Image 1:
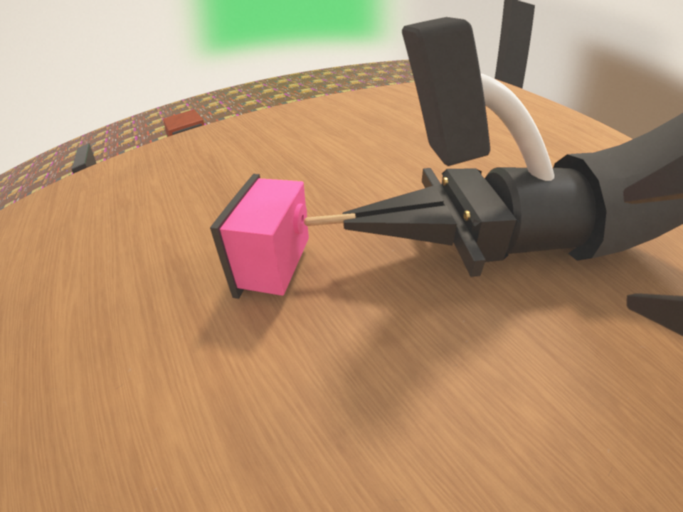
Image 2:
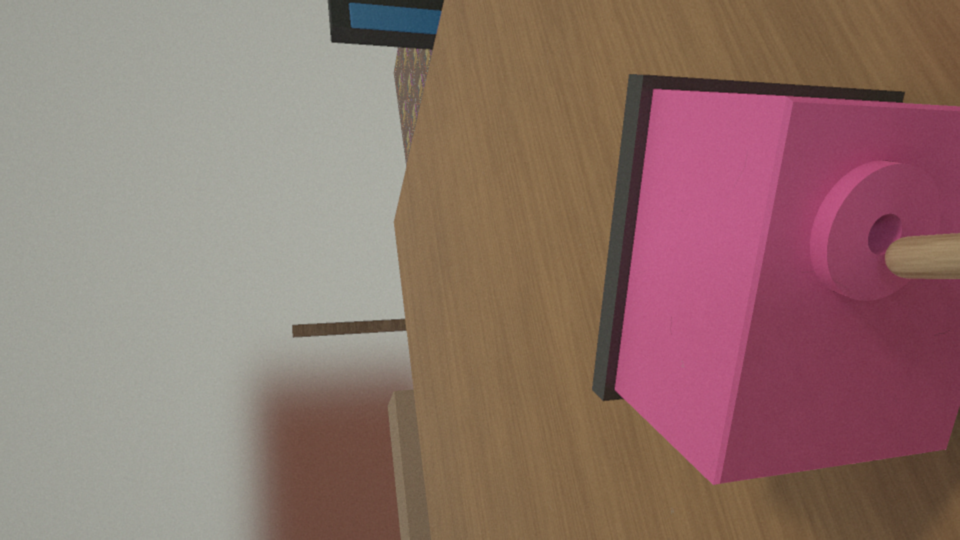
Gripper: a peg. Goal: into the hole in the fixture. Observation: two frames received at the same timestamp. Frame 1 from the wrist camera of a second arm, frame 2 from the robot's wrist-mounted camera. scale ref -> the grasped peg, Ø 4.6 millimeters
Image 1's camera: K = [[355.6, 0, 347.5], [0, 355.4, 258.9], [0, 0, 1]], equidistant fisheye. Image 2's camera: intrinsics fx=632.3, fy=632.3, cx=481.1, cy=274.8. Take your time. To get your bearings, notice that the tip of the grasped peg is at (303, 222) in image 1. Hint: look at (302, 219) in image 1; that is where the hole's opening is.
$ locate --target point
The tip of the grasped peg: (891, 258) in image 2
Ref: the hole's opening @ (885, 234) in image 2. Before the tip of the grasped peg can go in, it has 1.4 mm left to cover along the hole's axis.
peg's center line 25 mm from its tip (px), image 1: (351, 218)
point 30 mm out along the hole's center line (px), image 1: (359, 225)
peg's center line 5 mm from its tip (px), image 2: (934, 256)
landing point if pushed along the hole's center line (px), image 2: (880, 254)
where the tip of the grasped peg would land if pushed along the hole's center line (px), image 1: (301, 221)
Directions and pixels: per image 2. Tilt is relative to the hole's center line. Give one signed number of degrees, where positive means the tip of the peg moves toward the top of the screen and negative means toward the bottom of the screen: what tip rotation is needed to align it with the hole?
17
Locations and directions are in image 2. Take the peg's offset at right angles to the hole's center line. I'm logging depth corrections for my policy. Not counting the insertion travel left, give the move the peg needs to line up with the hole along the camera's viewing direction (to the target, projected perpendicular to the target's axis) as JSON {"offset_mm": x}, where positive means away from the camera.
{"offset_mm": -0.6}
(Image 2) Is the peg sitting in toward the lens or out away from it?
out
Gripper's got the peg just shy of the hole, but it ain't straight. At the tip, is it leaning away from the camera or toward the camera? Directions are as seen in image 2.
Away
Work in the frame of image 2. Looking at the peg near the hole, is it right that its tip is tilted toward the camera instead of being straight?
No
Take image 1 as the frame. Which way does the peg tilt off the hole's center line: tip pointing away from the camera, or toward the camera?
toward
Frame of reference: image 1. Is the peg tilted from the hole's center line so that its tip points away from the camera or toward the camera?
toward
